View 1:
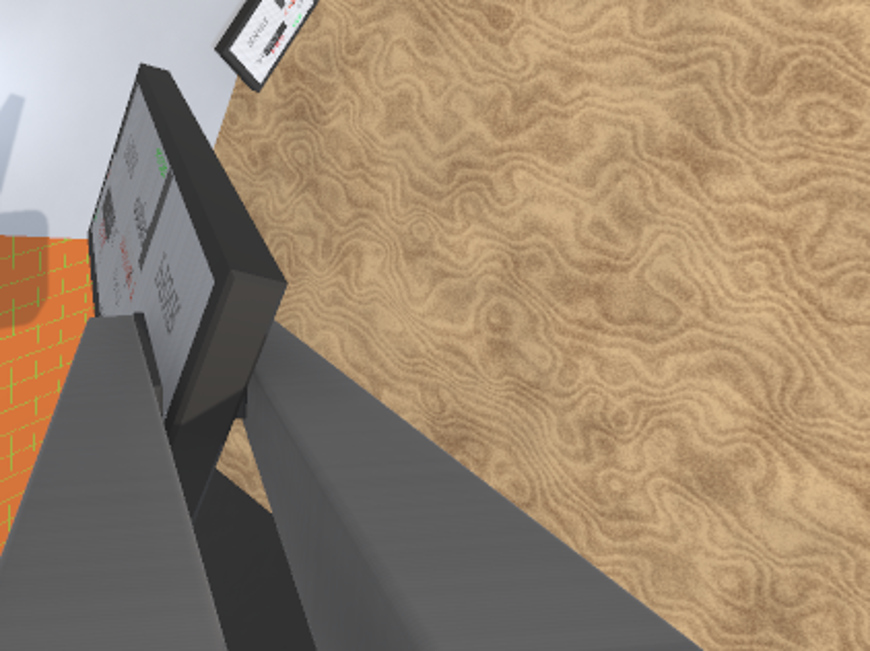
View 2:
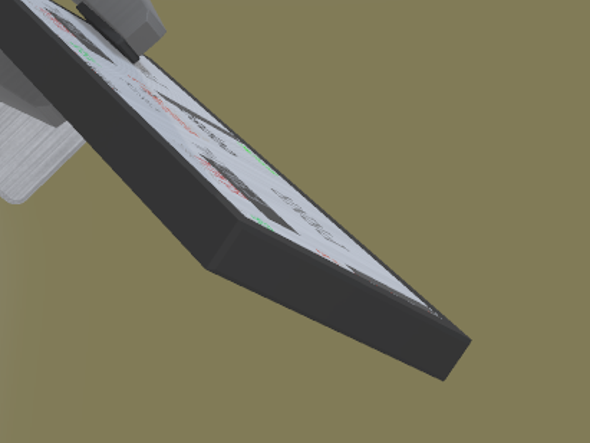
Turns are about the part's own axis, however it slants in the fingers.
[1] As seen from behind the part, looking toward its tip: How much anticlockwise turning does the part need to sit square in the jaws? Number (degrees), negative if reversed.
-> 17

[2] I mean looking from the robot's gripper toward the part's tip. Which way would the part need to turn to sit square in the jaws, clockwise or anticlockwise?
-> anticlockwise
